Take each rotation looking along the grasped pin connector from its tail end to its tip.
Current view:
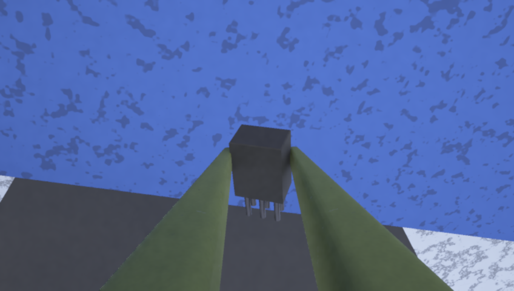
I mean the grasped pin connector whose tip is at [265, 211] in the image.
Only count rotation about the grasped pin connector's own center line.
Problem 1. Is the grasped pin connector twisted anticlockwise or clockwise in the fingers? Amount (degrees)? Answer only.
19° clockwise
